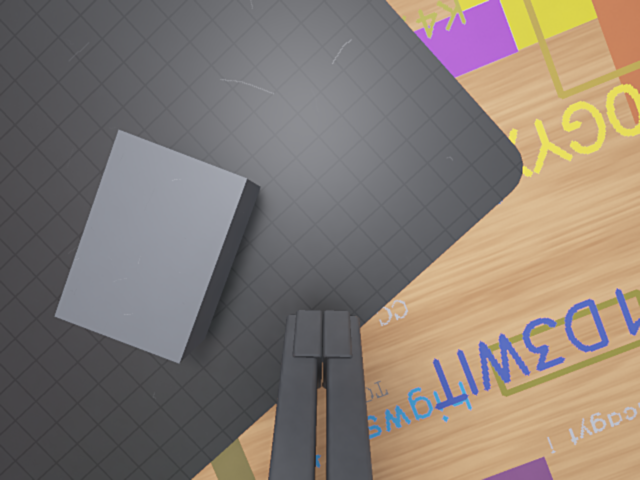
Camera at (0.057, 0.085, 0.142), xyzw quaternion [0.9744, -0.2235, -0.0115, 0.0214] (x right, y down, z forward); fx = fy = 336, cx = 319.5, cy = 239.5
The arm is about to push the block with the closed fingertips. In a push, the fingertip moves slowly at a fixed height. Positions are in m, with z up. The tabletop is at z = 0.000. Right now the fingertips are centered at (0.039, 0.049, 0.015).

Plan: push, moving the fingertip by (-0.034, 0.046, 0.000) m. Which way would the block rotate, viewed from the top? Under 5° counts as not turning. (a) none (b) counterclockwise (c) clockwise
a
